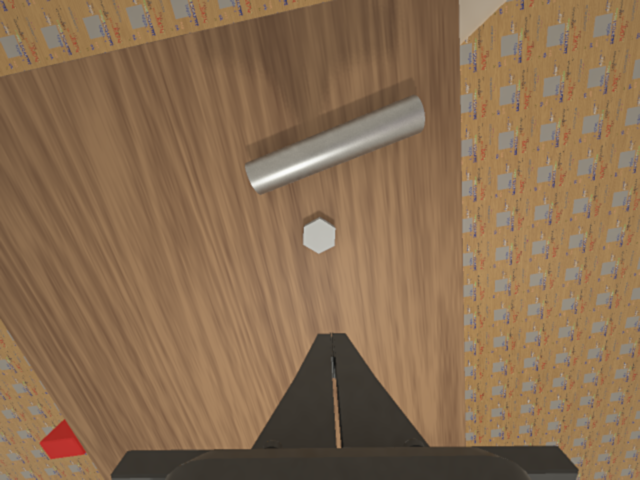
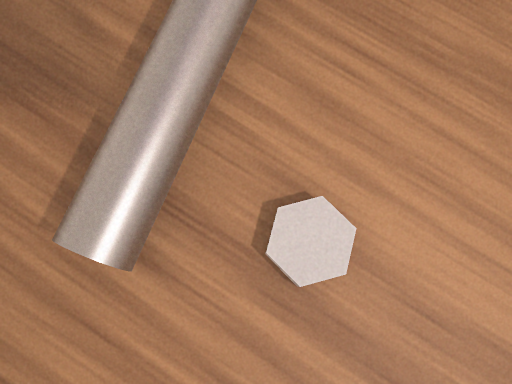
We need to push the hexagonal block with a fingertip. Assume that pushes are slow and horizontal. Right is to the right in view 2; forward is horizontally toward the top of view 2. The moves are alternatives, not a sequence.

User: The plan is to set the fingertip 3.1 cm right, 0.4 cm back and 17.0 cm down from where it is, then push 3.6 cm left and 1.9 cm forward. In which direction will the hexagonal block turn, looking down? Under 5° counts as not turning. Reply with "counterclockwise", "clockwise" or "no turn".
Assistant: counterclockwise

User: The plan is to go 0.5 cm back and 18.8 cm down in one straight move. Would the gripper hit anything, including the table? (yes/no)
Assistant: yes

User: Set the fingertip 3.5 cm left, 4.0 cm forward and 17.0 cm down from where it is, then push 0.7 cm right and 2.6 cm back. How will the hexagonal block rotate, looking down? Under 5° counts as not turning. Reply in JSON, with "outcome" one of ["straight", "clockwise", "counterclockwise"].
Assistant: {"outcome": "counterclockwise"}
